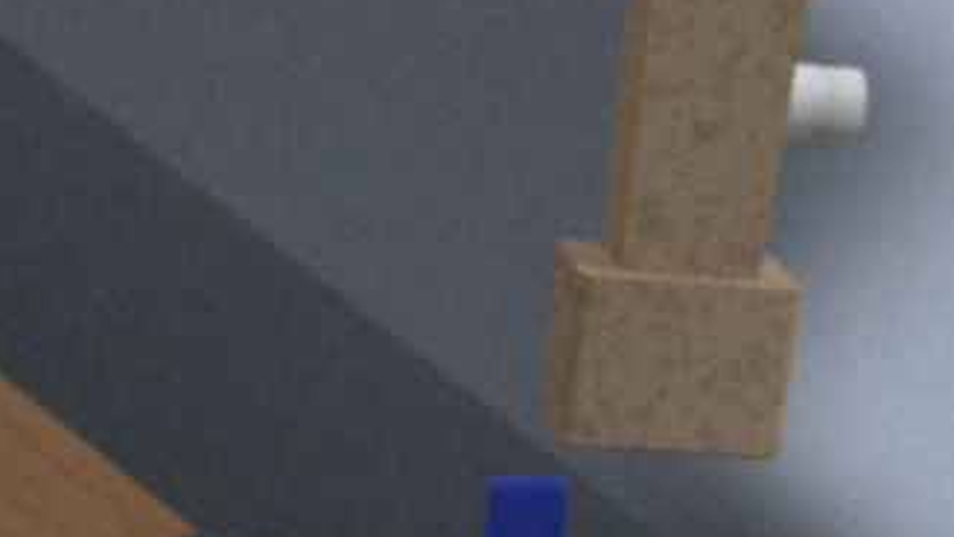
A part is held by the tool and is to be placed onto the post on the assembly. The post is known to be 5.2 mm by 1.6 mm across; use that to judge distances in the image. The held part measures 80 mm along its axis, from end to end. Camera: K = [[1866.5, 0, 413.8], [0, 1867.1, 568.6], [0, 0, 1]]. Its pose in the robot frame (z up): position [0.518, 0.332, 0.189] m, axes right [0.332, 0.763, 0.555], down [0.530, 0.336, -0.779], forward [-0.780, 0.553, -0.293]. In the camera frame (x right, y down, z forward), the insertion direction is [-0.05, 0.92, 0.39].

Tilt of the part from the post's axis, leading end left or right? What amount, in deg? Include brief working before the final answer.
Leading end at (654, 429)
20 mm back along its center line: (695, 136)
If it were straight, that would be at (686, 136)
The difference has a component of 8.8 px right
At about 15.48 px/mm, that's 8.8 / 15.48 = 0.6 mm
Its rear end leans asin(0.6 / 20) = 2° that way, so its leading end points left
=> 2° left
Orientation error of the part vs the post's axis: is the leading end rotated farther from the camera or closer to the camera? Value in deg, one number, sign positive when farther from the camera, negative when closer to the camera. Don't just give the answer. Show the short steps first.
Leading end at (654, 429)
20 mm back along its center line: (695, 136)
If it were straight, that would be at (686, 136)
The difference has a component of 1.5 px farther from the camera
At about 2.56 px/mm, that's 1.5 / 2.56 = 0.6 mm
Its rear end leans asin(0.6 / 20) = 2° that way, so its leading end points closer to the camera
=> -2
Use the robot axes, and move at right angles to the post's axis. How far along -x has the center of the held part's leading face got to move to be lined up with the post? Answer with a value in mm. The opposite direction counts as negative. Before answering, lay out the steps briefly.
Move right ≈ -8.2 mm, along [0.45, 0.74, 0.50]
Move farther from the camera ≈ -7.0 mm, along [-0.88, 0.47, 0.09]
x: -8.2 × 0.45 + -7.0 × -0.88 = 2.5 mm
=> -2.5
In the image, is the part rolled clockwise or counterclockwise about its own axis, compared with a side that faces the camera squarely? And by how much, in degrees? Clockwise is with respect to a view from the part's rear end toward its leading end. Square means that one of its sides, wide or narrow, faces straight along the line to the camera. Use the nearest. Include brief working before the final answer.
Across its leading end, its midline runs from (548, 422) to (759, 436)
Square to the camera, that would run from (548, 415) to (762, 443)
So it's rolled about 13° counterclockwise
=> 13° counterclockwise
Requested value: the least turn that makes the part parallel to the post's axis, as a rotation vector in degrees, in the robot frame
[2, 0, 1]
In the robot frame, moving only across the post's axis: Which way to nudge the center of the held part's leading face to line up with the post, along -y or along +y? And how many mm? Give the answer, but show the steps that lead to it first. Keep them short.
Move right ≈ -8.2 mm, along [0.45, 0.74, 0.50]
Move farther from the camera ≈ -7.0 mm, along [-0.88, 0.47, 0.09]
y: -8.2 × 0.74 + -7.0 × 0.47 = -9.4 mm
=> 9.4 mm -y
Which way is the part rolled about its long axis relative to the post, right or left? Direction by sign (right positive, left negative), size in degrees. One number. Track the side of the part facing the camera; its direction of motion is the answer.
3
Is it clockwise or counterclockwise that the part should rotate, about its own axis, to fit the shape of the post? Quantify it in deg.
3° clockwise
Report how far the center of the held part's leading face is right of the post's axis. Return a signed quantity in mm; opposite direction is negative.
8.2
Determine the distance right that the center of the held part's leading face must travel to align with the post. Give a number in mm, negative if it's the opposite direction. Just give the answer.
-8.2
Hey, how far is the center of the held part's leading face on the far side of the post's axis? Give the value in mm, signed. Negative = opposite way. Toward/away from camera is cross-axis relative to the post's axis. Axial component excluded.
7.0
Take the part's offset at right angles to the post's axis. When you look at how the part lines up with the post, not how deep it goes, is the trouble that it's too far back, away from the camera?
Yes
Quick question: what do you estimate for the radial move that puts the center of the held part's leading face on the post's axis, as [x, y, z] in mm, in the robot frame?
[2.5, -9.3, -4.7]
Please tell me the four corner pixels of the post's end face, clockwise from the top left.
(488, 472), (566, 476), (568, 484), (489, 480)
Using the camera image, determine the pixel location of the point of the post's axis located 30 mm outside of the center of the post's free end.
(567, 10)
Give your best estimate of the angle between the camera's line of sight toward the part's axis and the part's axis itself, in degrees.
74
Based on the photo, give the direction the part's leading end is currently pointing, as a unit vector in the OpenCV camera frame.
[-0.09, 0.93, 0.36]
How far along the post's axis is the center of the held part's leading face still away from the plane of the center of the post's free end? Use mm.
1.9 mm
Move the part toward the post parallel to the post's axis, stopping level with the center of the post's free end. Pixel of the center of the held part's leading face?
(651, 455)
